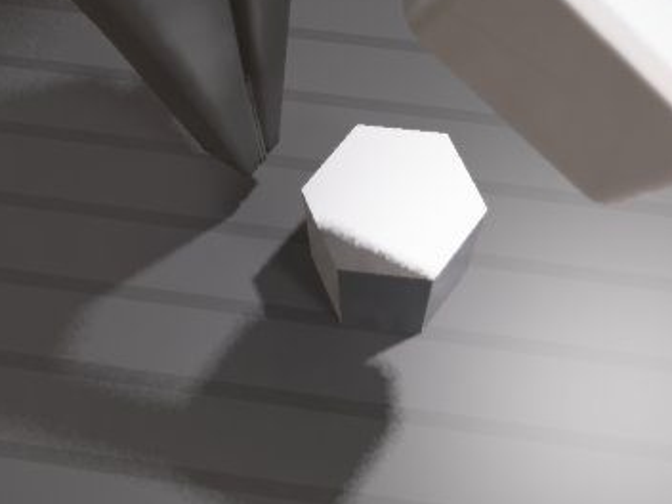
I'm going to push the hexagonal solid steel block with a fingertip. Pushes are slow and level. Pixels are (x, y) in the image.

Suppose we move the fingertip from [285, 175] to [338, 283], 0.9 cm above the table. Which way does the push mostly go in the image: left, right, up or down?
down

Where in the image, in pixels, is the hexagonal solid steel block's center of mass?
[390, 234]

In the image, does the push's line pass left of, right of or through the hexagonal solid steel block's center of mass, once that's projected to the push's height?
Left of it

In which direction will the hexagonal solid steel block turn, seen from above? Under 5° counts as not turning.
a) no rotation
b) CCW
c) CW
b
